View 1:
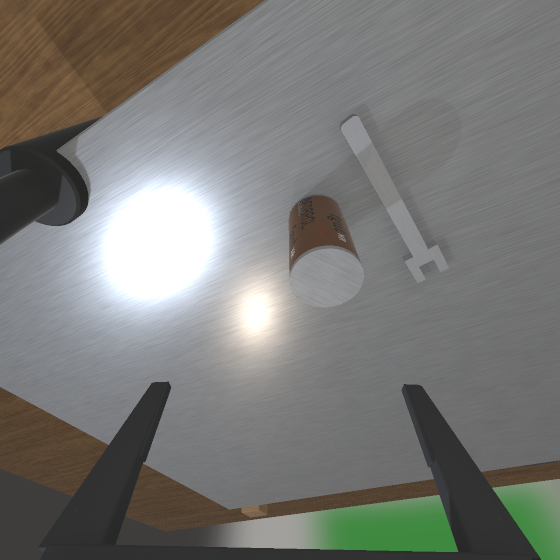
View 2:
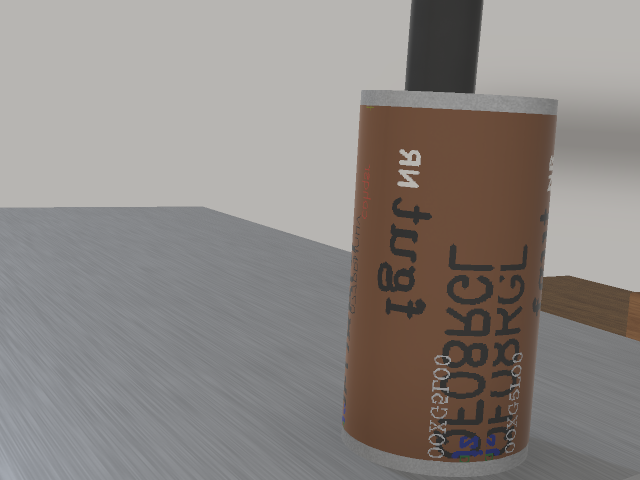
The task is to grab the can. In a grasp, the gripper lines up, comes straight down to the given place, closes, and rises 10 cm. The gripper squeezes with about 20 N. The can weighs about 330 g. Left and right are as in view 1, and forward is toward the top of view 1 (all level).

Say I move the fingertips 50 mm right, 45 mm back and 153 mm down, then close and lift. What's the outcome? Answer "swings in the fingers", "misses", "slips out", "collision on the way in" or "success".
success

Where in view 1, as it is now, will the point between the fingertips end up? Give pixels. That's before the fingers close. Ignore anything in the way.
[338, 268]

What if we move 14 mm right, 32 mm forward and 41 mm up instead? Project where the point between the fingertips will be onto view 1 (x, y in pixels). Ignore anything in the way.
[340, 460]

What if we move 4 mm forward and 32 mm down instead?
[285, 324]

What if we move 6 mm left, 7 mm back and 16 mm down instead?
[272, 364]

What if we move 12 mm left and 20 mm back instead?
[259, 409]
